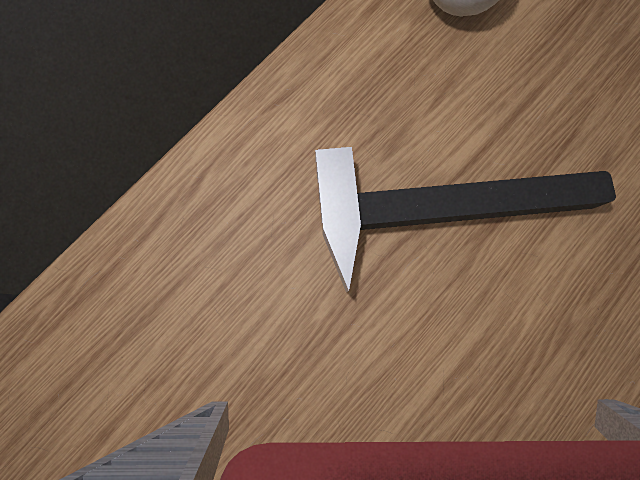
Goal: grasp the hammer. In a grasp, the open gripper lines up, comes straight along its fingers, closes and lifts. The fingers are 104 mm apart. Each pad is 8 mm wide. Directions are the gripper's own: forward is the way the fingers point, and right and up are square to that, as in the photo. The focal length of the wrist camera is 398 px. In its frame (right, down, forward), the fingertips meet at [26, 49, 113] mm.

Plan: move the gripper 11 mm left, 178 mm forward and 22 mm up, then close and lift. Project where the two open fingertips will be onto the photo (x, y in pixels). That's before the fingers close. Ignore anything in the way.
[266, 236] and [411, 235]

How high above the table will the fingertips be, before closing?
12 mm

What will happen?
It's held firmly, and lifts cleanly.
